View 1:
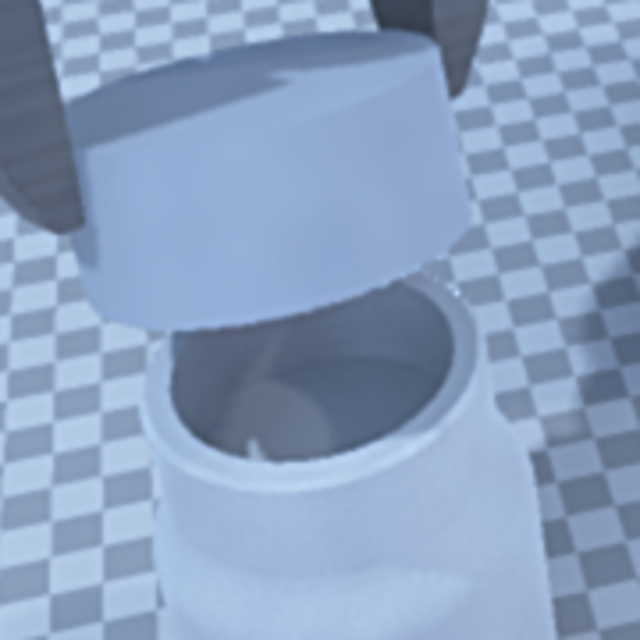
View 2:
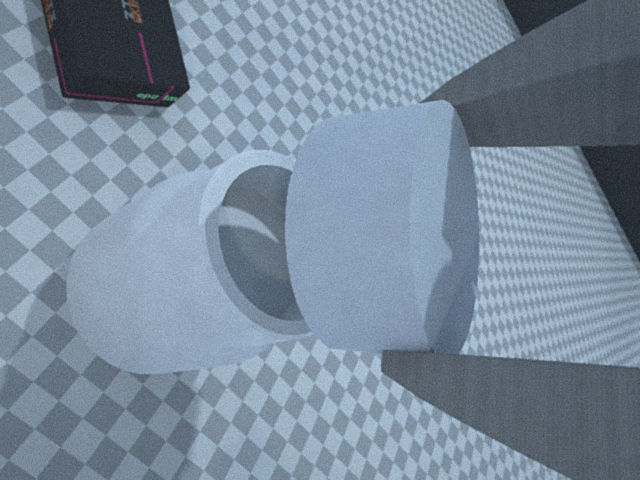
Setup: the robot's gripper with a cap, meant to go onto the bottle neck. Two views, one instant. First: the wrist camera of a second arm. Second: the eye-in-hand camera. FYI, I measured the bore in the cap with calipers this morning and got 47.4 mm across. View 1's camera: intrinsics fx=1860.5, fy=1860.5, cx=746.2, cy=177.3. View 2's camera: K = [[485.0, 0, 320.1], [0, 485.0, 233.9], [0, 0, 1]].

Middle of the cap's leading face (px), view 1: (284, 251)
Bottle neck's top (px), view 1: (313, 361)
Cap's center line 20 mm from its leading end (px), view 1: (249, 107)
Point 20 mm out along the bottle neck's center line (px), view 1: (287, 246)
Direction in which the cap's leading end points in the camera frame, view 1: [0.15, 0.94, 0.32]
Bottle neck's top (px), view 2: (286, 240)
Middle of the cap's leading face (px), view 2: (347, 233)
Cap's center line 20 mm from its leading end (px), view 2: (437, 230)
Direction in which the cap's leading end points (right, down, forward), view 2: [-0.87, 0.02, 0.49]
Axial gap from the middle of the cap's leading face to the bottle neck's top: 16.4 mm
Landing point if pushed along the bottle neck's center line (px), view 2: (298, 249)
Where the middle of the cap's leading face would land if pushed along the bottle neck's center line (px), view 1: (305, 344)
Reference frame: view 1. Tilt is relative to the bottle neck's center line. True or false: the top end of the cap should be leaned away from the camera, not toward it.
False
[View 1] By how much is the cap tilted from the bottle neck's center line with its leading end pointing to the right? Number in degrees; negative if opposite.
1
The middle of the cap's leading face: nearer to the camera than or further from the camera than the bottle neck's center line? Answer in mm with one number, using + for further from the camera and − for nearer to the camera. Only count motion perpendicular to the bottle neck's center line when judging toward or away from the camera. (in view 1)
3.9
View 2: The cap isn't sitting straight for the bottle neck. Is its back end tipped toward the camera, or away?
Away
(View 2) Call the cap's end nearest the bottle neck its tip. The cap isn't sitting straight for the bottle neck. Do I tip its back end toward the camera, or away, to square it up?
Toward
